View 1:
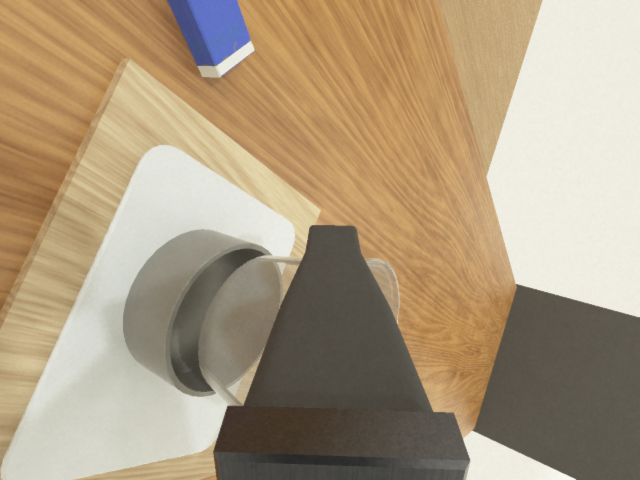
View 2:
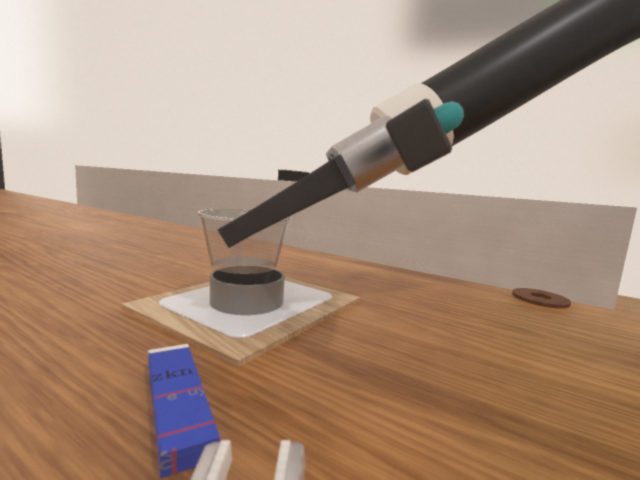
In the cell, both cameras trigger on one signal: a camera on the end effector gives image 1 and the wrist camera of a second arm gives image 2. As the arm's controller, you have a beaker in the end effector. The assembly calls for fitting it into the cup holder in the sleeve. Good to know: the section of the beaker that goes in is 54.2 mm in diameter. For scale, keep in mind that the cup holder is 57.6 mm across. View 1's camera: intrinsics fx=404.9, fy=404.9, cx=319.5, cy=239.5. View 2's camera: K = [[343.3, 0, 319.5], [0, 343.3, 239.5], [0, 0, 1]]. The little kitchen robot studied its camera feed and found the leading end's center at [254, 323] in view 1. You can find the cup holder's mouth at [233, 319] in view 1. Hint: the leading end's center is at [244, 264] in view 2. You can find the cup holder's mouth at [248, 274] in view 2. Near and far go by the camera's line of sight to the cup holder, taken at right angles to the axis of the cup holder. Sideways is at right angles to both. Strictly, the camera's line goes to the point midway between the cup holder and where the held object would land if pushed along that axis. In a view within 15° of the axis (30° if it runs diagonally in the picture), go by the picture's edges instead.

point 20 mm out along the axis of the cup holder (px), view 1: [272, 338]
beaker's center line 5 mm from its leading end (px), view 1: [264, 327]
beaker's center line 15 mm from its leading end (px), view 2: [244, 247]
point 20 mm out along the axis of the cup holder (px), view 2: [248, 251]
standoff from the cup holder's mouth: 8.1 mm
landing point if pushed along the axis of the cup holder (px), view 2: [244, 274]
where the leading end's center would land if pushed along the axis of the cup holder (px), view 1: [239, 316]

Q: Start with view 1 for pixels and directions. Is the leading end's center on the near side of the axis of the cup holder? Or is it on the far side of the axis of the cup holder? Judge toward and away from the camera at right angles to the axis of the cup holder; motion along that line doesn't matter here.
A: far side

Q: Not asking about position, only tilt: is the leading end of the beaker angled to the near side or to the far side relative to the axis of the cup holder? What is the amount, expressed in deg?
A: 0.0°

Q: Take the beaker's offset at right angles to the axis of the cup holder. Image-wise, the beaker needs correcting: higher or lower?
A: Lower

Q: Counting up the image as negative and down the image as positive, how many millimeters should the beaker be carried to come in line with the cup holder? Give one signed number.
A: +2.3 mm
